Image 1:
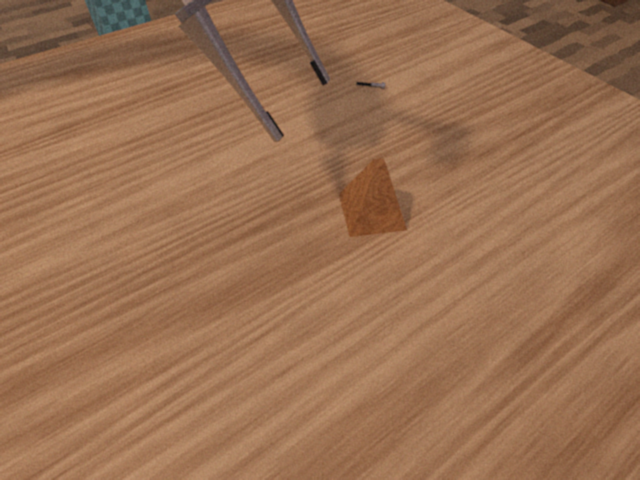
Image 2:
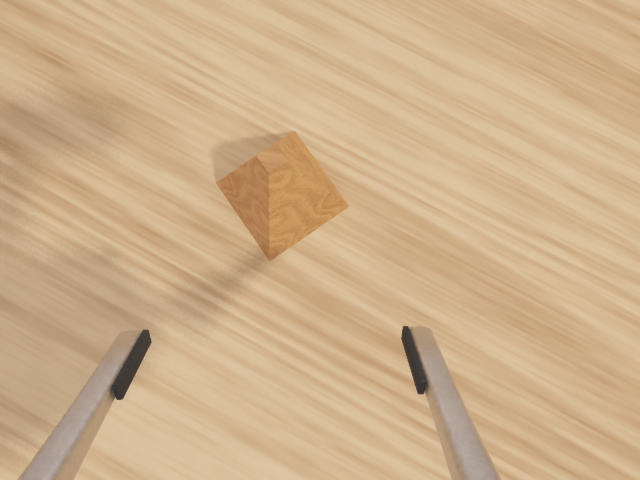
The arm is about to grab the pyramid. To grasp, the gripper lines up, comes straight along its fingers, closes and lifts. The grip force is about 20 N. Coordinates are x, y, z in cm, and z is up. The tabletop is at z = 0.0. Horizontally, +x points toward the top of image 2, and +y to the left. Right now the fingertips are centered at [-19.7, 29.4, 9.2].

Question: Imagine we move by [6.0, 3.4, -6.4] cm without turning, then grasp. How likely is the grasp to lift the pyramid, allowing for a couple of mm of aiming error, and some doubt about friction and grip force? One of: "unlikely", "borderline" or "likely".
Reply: unlikely

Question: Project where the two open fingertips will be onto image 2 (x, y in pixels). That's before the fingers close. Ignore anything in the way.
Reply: [138, 186] and [294, 185]

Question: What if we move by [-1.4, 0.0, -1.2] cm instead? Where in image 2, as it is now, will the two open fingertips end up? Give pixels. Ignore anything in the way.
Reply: [163, 378] and [394, 374]

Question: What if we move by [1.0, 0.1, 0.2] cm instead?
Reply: [146, 301] and [399, 298]
